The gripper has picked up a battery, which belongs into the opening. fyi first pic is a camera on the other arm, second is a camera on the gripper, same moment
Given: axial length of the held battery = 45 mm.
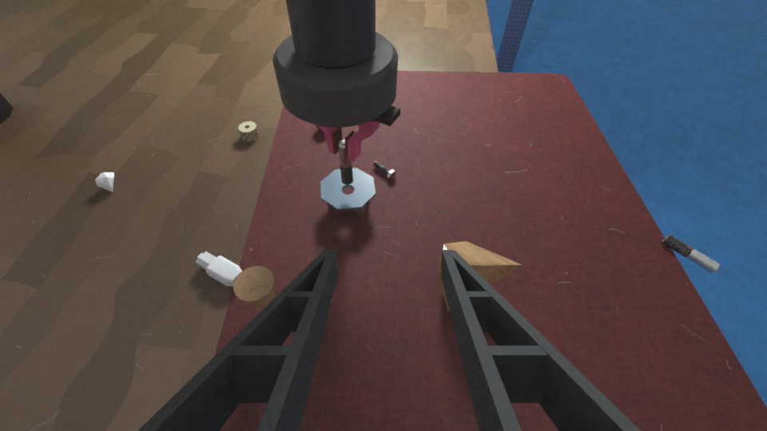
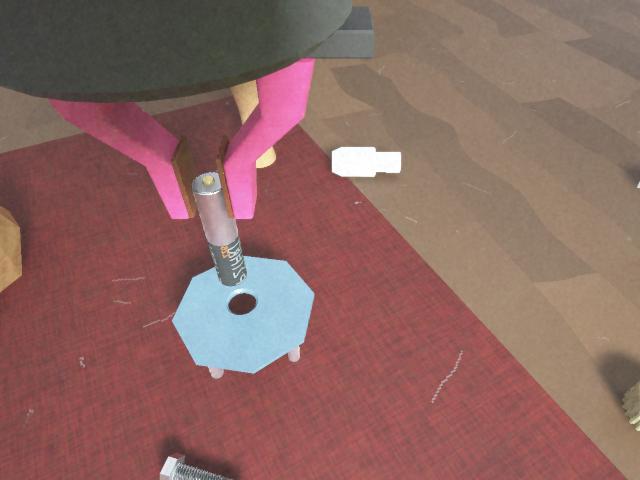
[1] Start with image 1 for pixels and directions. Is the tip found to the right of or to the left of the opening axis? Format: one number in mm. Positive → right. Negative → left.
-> 0
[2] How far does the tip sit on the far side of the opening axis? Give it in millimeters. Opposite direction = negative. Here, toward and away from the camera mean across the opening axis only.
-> -2
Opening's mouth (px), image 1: (347, 189)
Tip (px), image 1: (347, 180)
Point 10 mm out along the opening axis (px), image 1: (347, 182)
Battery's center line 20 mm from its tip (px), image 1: (346, 164)
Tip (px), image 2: (232, 275)
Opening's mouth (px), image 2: (241, 301)
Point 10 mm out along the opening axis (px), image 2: (237, 285)
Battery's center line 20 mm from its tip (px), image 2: (223, 238)
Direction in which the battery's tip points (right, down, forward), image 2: [0.00, 0.69, 0.73]
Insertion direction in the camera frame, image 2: [0.00, 0.69, 0.73]
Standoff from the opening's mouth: 14 mm
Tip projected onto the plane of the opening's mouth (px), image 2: (238, 298)
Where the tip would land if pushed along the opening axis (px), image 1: (348, 191)
